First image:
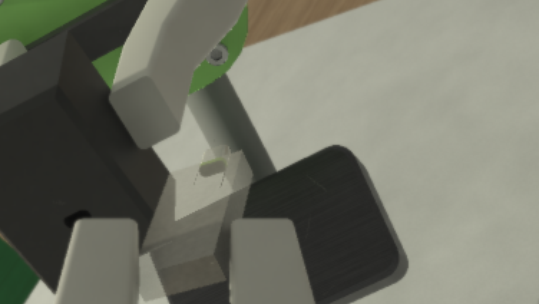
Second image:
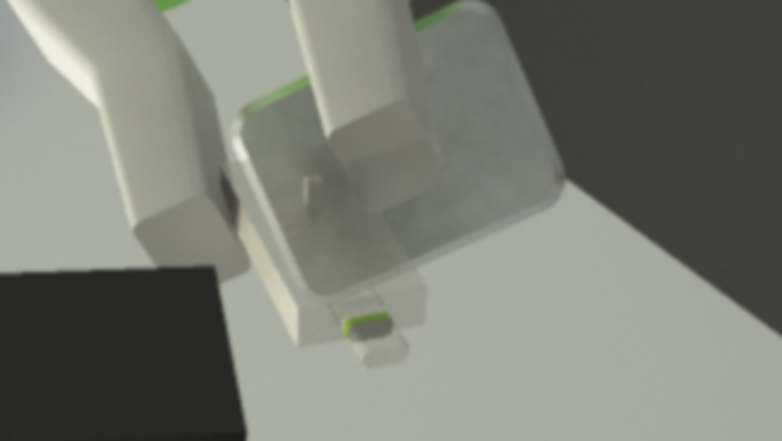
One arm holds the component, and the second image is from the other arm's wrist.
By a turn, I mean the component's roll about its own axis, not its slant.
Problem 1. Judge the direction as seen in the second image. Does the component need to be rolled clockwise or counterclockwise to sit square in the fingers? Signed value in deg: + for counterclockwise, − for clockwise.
25
